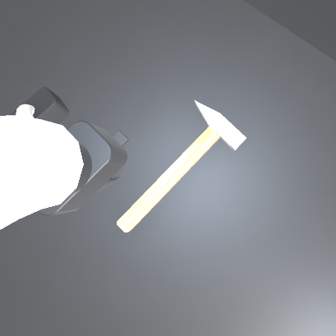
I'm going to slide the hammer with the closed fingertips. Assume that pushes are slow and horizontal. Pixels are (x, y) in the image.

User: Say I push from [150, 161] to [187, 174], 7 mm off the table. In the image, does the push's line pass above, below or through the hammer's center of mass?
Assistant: Below it

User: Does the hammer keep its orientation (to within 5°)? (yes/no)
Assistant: no
